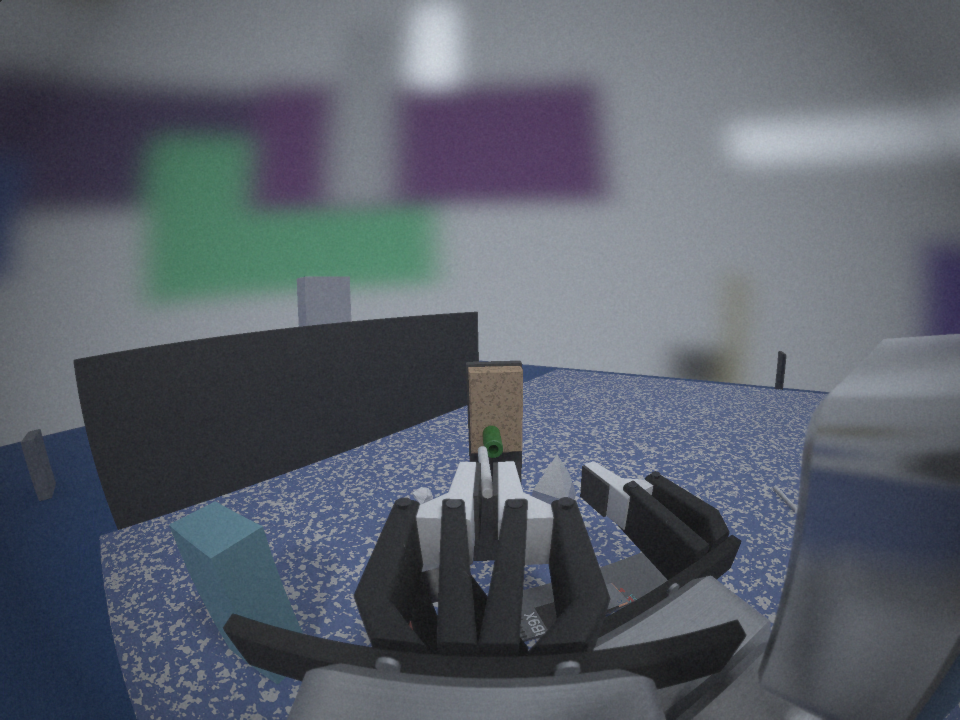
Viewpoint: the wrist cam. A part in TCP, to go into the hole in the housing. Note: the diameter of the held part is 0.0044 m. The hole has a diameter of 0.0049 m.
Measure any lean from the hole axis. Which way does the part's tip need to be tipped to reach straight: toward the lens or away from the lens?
Toward the lens, by 2.5°.
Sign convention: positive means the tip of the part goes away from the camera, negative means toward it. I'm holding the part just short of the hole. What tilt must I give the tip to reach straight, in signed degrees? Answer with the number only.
-2.5
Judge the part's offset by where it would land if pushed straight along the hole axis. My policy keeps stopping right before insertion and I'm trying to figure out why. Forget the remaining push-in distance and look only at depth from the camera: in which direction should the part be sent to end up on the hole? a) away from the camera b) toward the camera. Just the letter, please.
a
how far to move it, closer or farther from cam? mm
farther, 0.8 mm
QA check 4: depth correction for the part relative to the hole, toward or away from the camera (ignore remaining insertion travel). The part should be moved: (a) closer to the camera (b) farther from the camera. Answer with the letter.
b
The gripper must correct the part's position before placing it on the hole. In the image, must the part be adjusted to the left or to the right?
To the right
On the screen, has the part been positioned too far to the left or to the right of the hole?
It has been positioned too far to the left.
